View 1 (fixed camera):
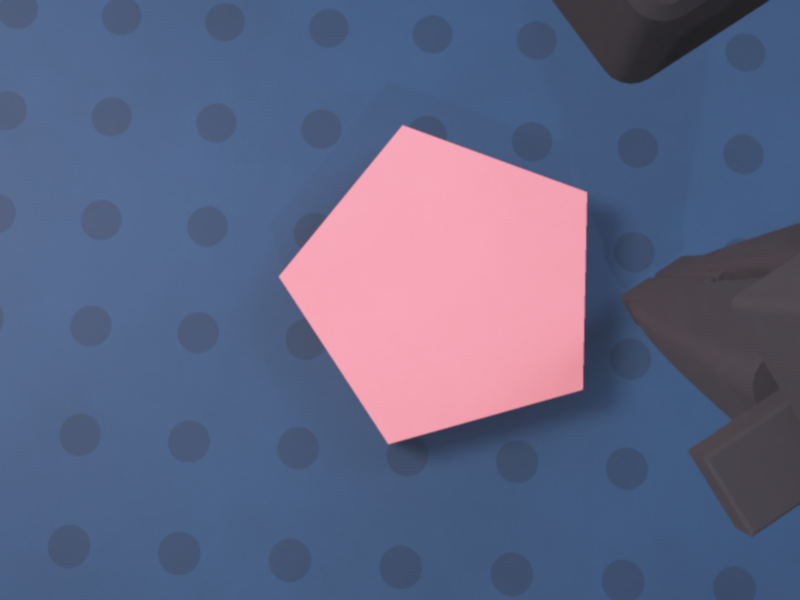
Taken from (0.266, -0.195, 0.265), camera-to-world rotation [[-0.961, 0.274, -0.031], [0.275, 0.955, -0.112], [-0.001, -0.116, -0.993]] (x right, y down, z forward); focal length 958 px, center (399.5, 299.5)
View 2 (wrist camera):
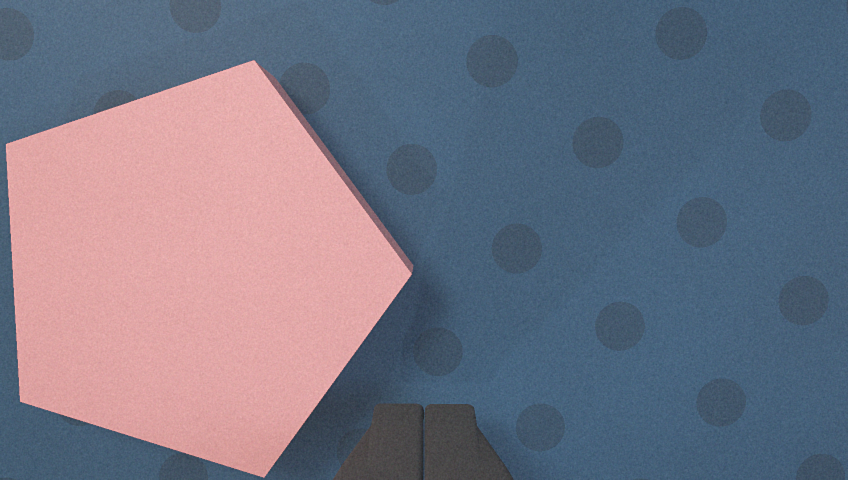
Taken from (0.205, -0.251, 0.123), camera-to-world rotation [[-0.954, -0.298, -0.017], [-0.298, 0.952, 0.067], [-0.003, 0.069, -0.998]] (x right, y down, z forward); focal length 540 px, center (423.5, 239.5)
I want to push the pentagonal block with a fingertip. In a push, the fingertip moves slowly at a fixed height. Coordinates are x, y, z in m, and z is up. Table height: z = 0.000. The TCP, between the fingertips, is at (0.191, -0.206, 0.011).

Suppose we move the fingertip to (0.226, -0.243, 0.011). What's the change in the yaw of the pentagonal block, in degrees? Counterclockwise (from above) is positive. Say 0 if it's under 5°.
34

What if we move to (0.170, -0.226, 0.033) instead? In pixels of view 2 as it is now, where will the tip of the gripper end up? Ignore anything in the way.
(576, 403)

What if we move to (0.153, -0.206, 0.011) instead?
(593, 475)

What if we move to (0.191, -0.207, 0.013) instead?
(424, 425)

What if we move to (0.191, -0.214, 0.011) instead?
(435, 389)

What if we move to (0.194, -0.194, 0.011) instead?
(393, 474)

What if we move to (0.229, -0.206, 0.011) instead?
(254, 371)
